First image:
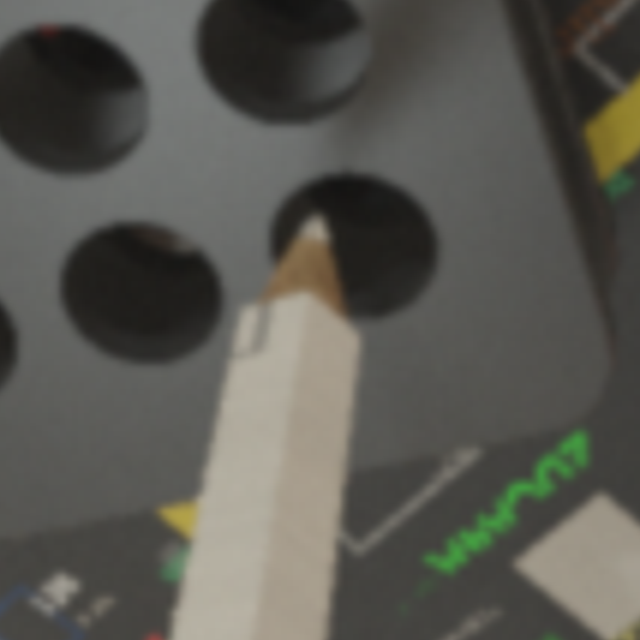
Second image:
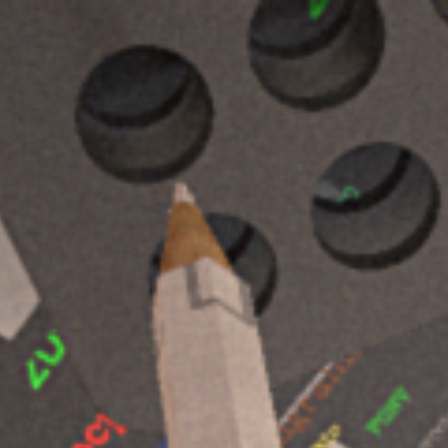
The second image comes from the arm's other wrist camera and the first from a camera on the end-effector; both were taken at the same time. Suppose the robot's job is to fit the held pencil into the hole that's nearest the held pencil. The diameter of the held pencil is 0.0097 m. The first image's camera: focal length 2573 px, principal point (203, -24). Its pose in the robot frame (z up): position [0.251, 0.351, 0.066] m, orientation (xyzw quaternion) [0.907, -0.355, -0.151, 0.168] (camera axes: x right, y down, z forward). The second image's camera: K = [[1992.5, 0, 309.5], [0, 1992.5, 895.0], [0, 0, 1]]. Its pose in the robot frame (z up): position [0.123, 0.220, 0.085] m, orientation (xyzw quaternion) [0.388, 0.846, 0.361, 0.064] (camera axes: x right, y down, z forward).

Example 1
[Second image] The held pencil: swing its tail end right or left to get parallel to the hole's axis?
Right

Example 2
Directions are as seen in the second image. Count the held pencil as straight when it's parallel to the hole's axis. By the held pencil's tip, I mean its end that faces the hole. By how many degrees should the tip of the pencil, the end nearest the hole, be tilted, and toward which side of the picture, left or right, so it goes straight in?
4° to the left

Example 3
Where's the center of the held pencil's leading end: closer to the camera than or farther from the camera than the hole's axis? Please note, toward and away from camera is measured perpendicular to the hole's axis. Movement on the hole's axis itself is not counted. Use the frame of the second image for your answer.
Farther

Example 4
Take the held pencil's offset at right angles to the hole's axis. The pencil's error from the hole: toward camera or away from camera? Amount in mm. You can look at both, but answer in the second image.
Away from camera, 5.6 mm.

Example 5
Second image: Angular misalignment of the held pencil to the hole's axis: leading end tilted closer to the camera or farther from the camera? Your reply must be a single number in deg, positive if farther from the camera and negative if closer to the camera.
-5

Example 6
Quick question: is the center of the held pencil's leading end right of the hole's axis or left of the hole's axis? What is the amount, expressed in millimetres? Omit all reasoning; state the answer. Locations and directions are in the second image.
1.3 mm right
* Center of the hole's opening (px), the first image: (353, 247)
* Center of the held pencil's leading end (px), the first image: (315, 223)
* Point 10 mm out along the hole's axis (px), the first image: (340, 312)
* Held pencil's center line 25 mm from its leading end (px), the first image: (290, 373)
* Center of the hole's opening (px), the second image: (144, 116)
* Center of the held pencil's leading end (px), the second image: (180, 187)
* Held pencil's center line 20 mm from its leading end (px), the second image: (198, 293)
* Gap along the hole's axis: 5.6 mm
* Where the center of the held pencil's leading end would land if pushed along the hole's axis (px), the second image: (173, 165)
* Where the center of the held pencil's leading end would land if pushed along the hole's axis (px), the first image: (323, 189)

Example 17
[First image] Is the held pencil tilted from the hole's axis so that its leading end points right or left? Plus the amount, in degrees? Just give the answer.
2° left
